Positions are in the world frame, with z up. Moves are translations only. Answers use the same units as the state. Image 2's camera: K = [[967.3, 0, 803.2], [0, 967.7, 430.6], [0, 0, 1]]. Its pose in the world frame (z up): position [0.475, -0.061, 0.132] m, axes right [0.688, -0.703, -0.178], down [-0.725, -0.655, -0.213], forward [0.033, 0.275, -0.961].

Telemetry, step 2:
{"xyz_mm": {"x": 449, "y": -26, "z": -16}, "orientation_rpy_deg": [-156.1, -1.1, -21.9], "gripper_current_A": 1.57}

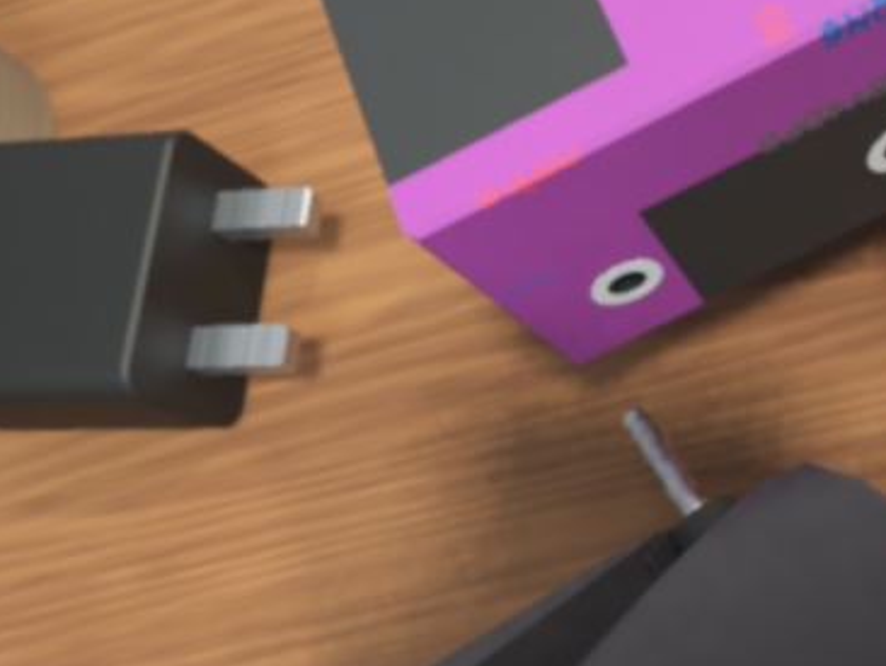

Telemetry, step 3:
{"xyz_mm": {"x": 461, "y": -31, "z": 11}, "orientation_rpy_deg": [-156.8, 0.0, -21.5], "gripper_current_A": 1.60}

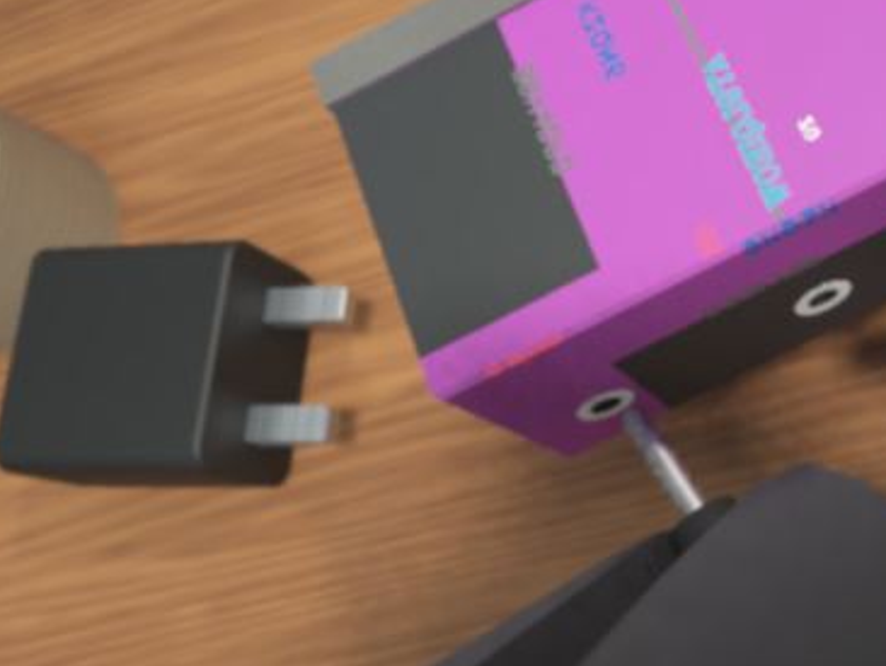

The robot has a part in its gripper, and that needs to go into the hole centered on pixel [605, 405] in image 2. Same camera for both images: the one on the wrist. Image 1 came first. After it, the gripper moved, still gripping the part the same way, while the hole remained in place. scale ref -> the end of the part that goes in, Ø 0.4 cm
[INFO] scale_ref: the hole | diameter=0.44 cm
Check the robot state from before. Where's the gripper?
{"x": 461, "y": -31, "z": 11}
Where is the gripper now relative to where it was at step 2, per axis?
{"x": 12, "y": -5, "z": 27}
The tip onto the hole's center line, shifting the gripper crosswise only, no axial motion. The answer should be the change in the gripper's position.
{"x": -2, "y": 1, "z": 3}
